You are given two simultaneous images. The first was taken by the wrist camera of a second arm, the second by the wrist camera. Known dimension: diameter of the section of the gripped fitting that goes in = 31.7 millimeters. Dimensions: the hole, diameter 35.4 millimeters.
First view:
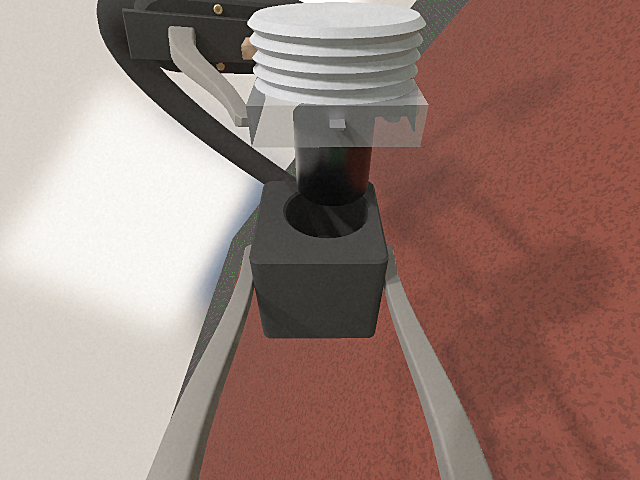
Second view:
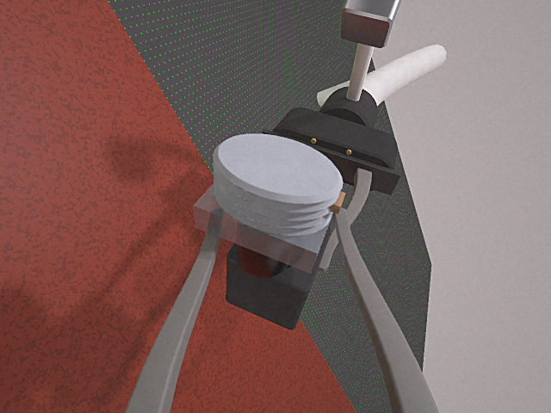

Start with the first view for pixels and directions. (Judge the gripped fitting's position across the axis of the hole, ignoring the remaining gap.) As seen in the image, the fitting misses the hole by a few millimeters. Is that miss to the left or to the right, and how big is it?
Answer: To the right, 2 mm

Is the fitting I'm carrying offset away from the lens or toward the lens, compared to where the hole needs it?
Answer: It's offset away from the lens.

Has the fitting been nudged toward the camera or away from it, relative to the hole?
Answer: Away from it
